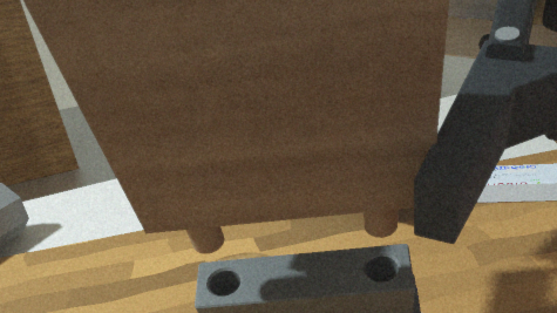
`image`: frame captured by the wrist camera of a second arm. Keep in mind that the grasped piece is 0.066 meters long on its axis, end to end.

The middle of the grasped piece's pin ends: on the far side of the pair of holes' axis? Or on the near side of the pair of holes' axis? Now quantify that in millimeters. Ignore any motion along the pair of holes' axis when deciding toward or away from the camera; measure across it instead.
0 mm
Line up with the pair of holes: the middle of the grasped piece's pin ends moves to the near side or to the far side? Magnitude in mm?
0 mm
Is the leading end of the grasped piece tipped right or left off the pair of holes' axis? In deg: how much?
0 degrees
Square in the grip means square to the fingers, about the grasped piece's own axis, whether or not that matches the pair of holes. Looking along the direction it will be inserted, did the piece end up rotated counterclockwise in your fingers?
Yes
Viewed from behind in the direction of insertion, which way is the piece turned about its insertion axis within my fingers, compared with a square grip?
Anticlockwise
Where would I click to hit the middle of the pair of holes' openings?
(302, 274)
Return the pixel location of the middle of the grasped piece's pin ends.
(294, 235)
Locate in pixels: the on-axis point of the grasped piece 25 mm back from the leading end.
(275, 146)
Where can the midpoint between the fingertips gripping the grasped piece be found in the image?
(293, 181)
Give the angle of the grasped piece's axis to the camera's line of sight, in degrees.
43
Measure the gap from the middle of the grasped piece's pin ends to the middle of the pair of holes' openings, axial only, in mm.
14
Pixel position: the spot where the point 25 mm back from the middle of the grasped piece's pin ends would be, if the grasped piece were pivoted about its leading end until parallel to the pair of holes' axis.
(275, 147)
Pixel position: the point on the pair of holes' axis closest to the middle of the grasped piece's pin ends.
(294, 235)
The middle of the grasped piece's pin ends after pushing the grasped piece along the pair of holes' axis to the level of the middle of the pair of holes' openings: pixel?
(302, 274)
